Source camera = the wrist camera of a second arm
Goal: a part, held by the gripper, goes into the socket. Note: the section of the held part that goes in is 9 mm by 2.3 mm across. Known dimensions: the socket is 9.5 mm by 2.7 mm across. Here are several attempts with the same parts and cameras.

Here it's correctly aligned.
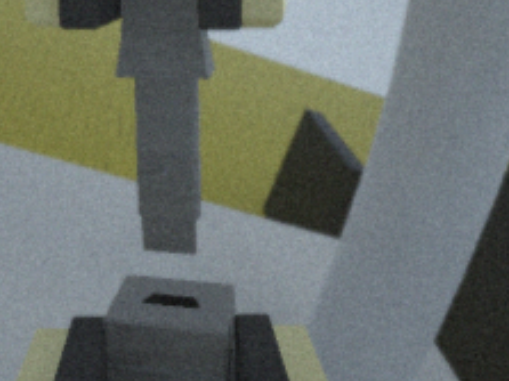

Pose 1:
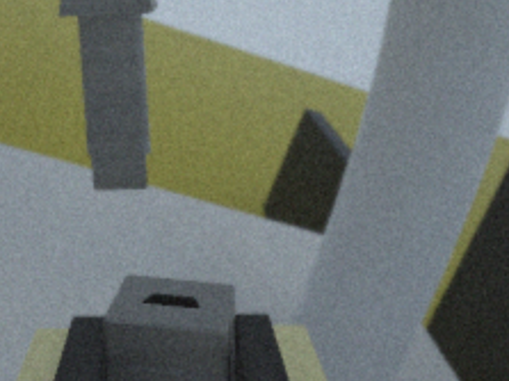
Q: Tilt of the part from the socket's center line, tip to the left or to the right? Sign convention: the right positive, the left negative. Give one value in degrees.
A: 2

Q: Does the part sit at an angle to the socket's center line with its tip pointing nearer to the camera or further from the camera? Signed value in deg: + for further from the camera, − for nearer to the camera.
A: 1

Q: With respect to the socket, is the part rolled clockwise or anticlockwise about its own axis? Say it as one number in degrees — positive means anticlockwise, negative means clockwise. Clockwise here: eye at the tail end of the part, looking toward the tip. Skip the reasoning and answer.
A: 8

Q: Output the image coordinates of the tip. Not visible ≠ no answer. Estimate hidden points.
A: (121, 186)

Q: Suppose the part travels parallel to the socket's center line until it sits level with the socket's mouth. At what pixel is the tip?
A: (125, 294)

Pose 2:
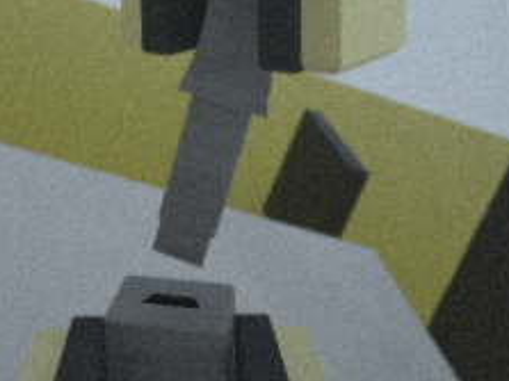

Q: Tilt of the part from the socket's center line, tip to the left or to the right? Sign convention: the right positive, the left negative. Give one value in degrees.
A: -16

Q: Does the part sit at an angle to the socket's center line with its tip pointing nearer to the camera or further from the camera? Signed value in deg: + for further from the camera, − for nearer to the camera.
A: 4

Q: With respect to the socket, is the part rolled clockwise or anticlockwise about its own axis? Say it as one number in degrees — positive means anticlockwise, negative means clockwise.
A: 0

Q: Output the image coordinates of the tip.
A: (178, 255)

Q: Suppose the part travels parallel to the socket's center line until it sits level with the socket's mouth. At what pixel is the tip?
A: (178, 284)
